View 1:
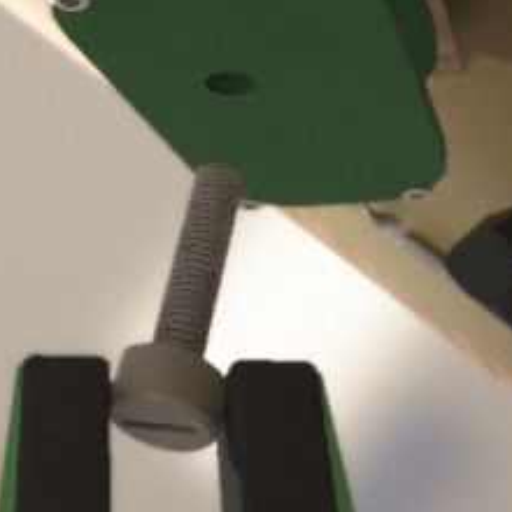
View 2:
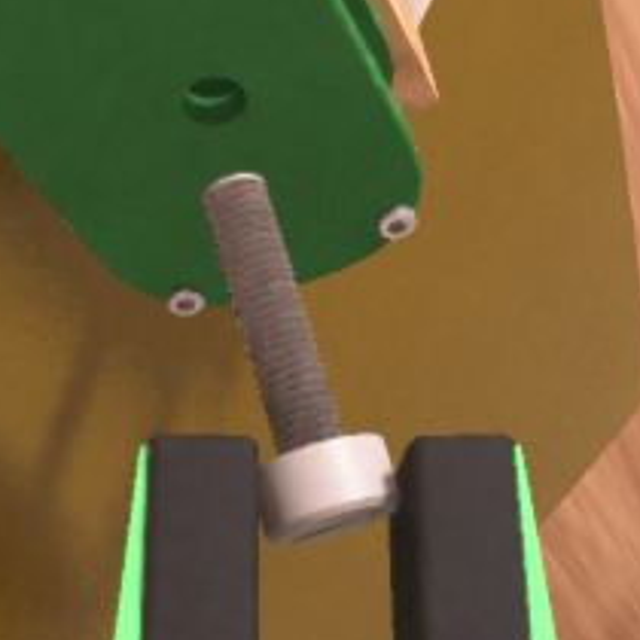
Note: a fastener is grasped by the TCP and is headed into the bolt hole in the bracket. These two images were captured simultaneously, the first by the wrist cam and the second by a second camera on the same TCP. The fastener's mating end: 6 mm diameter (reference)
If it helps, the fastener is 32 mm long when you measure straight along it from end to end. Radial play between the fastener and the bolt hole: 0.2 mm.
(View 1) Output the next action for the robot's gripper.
Swing the fastener's rear end 9 degrees right and 17 degrees away from the camera, pivoting on its tip. Move the fastener 0.8 mm right. Then push it straight in.

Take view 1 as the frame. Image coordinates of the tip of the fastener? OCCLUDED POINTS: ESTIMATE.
[219, 177]

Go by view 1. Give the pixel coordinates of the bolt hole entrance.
[230, 83]

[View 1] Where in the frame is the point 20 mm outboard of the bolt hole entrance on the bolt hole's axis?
[225, 237]

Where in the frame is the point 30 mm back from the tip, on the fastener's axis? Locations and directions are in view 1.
[163, 409]

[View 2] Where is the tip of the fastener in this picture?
[232, 189]

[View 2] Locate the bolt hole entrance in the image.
[214, 101]

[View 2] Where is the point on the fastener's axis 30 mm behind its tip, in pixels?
[330, 505]

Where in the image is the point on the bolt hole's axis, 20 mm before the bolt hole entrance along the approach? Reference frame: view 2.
[230, 256]

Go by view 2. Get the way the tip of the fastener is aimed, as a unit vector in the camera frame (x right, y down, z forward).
[-0.26, -0.81, 0.53]

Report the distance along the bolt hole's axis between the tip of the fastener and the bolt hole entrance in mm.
12.5 mm

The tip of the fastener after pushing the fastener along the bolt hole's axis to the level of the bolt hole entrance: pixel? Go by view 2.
[222, 97]

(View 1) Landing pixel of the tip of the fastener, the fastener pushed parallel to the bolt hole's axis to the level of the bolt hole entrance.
[223, 85]

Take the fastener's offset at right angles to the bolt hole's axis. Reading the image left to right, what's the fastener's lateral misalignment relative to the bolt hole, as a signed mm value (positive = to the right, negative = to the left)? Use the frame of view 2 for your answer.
+0.8 mm

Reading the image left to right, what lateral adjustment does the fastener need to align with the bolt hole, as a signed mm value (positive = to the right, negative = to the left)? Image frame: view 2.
-0.8 mm
